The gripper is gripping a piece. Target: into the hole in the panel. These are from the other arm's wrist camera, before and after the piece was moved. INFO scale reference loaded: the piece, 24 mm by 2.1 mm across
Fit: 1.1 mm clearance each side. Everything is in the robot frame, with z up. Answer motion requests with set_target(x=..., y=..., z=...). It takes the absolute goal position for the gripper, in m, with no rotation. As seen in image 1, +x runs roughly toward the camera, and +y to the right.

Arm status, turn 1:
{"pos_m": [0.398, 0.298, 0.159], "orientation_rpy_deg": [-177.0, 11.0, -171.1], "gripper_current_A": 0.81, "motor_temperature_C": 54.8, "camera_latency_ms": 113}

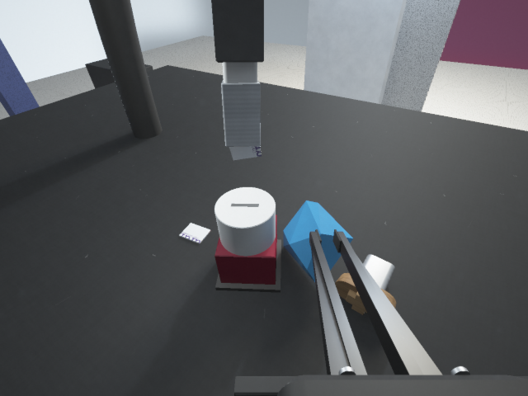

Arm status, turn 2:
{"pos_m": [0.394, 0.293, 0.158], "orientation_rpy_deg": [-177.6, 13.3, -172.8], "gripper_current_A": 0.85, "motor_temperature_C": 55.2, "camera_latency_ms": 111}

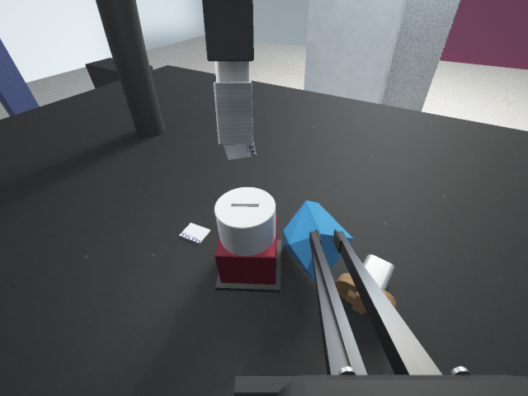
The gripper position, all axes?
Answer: [0.394, 0.293, 0.158]

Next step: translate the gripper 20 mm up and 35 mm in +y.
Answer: set_target(x=0.394, y=0.328, z=0.178)

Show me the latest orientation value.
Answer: [-177.6, 13.3, -172.8]
